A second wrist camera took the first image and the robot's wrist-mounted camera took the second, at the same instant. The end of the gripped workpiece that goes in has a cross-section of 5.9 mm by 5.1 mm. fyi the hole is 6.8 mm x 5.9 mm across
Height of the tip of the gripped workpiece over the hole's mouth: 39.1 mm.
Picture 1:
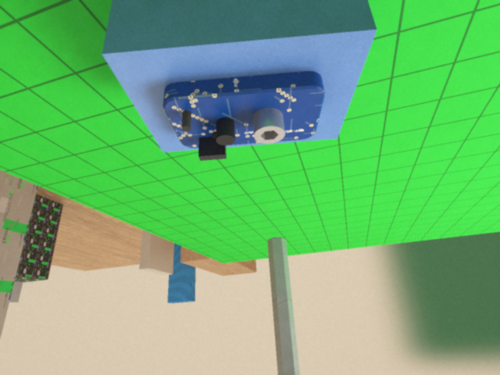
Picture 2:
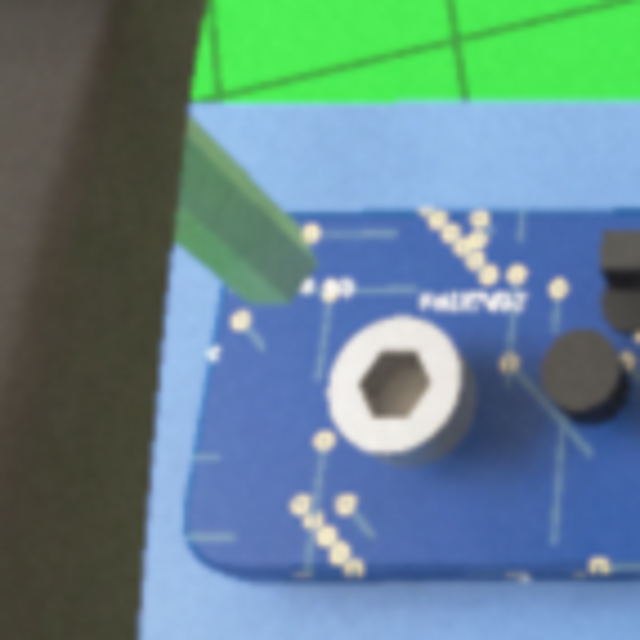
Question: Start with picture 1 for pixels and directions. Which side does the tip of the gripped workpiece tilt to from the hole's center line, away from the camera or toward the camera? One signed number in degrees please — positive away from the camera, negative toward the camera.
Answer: 0.0

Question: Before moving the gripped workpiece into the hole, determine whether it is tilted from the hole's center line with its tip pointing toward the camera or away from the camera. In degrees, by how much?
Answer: 0.0°
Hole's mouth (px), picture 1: [269, 135]
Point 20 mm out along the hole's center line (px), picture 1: [274, 184]
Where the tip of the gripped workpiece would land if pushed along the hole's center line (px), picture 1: [266, 135]
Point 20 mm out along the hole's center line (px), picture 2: [335, 330]
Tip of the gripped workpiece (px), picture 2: [277, 267]
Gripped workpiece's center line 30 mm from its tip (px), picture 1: [286, 344]
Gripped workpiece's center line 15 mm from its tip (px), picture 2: [207, 202]
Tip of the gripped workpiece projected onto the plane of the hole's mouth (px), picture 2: [405, 385]
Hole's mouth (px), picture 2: [394, 383]
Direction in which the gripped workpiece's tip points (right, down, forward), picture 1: [-0.06, -0.91, 0.41]
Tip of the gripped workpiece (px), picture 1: [276, 238]

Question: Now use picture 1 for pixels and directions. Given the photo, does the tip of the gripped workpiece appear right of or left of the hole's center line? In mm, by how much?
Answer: Left, 0.9 mm

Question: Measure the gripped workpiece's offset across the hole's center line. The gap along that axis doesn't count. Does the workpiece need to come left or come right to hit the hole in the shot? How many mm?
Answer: Right, 0.9 mm

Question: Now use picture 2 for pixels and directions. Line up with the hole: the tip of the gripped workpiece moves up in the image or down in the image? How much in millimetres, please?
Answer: Up, 0.2 mm
